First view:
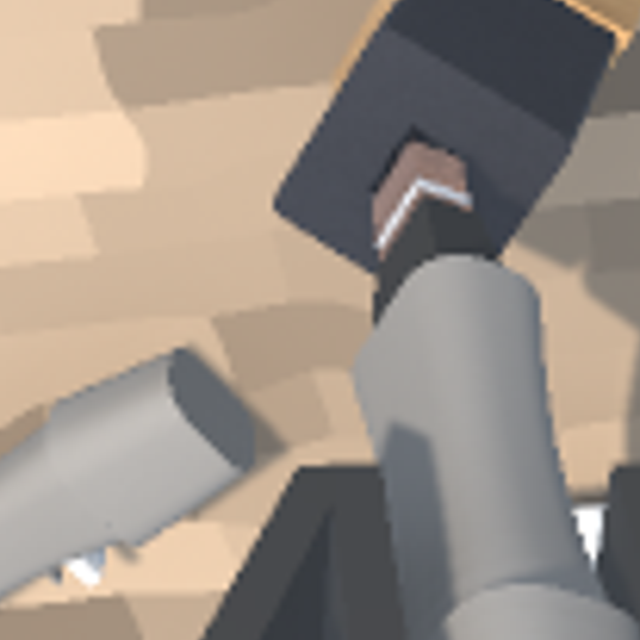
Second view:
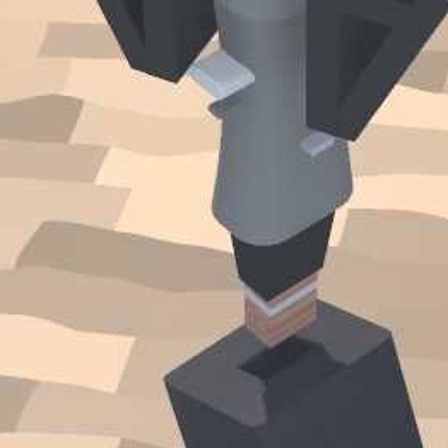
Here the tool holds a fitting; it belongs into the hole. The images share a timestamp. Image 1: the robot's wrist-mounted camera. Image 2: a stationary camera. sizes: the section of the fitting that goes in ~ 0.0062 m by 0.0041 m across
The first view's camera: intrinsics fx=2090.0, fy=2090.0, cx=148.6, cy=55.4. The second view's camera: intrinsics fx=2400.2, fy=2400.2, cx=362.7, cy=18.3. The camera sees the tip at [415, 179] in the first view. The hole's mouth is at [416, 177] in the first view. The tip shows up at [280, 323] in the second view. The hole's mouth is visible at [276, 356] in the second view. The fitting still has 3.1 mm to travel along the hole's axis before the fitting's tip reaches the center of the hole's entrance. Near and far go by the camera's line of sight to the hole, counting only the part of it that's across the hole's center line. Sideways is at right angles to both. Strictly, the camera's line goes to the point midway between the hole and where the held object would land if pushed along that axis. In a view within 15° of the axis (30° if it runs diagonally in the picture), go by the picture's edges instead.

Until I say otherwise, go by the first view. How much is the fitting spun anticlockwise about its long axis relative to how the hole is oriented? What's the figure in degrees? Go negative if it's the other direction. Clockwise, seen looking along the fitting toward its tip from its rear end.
1
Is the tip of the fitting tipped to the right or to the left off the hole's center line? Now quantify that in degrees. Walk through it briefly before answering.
Tip at [415, 179]
30 mm back along its center line: [467, 465]
If it were straight, that would be at [294, 391]
The difference has a component of 188.4 px to the right
At about 16.6 px/mm, that's 188.4 / 16.6 = 11.3 mm
Its rear end leans asin(11.3 / 30) = 22° that way, so its tip points to the left
Final answer: 22 degrees left
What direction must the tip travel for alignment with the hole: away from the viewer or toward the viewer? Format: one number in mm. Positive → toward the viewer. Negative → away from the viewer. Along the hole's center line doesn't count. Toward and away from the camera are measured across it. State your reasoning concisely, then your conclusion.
The first view: tip at [415, 179], hole at [416, 177]
The second view: tip at [280, 323], hole at [276, 356]
Let g be the gap along the axis, d the offset away from the first view's camera, and s the offset to the right in the first view
s ≈ 0.0 mm
In the first view it looks 0.2 mm out along the axis: 0.5 g + 0.87 d = 0.2
In the second view it looks 3.1 mm out along the axis: 0.86 g - 0.27 d - 0.43 s = 3.1
Solving: g = 3.1 mm, d = -1.6 mm
Final answer: -1.6
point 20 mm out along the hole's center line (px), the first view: [343, 306]
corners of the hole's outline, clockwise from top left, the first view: [411, 127], [464, 160], [421, 226], [369, 193]
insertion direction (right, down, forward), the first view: [0.35, -0.38, 0.85]
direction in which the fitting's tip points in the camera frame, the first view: [0.00, -0.53, 0.85]
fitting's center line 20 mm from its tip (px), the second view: [282, 183]
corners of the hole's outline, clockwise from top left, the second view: [238, 366], [288, 333], [315, 346], [264, 379]
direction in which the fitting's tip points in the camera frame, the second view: [-0.03, 0.76, 0.65]
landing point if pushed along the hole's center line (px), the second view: [287, 348]
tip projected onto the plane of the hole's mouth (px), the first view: [425, 161]
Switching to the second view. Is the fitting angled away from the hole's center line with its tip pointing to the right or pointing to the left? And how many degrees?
12 degrees left
